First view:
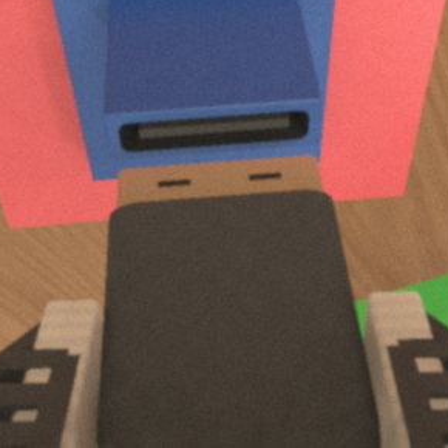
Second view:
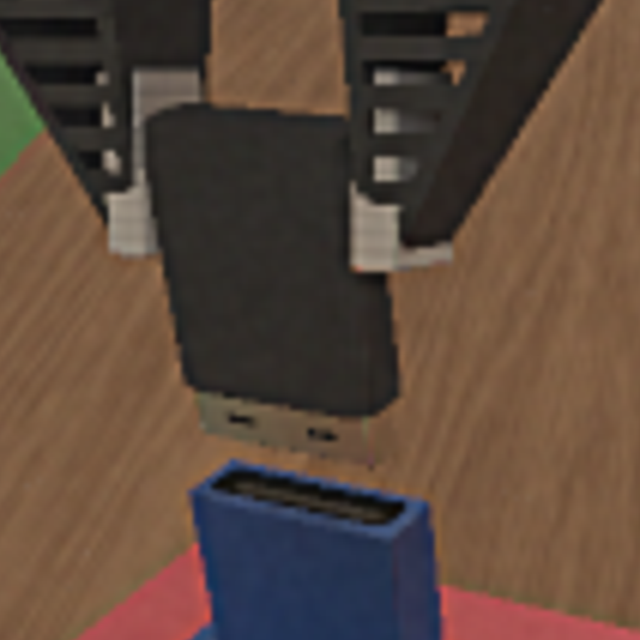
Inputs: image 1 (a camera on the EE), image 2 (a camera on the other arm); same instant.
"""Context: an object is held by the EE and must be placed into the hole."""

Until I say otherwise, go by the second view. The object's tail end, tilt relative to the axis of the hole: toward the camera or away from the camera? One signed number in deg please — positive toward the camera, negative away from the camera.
0
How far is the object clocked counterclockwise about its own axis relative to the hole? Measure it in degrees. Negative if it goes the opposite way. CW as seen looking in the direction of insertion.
0
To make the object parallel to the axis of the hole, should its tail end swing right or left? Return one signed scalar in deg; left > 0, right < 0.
0
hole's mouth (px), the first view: (215,131)
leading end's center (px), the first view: (218,174)
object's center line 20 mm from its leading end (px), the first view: (227,279)
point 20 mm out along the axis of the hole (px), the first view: (223,224)
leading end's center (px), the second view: (298,440)
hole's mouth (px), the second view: (306,496)
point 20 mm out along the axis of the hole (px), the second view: (289,380)
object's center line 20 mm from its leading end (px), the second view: (280,319)
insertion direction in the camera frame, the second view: [0.10, 0.80, 0.60]
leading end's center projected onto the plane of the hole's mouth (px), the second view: (307,496)
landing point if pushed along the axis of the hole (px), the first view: (215,131)
